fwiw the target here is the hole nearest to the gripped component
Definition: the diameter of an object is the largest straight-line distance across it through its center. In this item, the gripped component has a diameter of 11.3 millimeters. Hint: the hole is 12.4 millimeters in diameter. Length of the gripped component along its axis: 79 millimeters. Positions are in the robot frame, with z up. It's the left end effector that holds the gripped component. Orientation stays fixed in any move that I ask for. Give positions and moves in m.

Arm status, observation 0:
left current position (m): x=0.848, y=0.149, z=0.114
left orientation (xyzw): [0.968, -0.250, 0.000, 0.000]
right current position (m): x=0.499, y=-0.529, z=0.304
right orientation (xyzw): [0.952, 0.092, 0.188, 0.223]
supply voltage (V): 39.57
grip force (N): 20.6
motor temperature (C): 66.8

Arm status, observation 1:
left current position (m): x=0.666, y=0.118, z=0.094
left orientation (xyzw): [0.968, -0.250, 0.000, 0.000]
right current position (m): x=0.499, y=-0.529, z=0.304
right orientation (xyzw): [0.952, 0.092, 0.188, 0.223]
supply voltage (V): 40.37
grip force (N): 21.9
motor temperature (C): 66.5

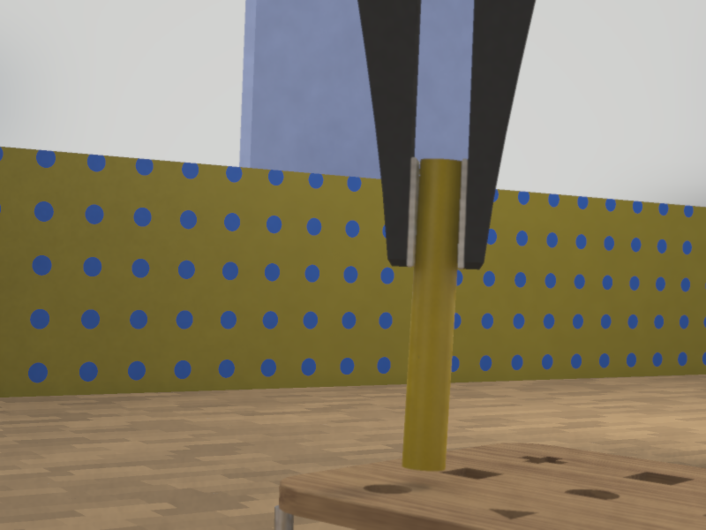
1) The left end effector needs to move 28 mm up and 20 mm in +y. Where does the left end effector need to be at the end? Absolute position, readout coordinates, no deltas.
x=0.666, y=0.138, z=0.122
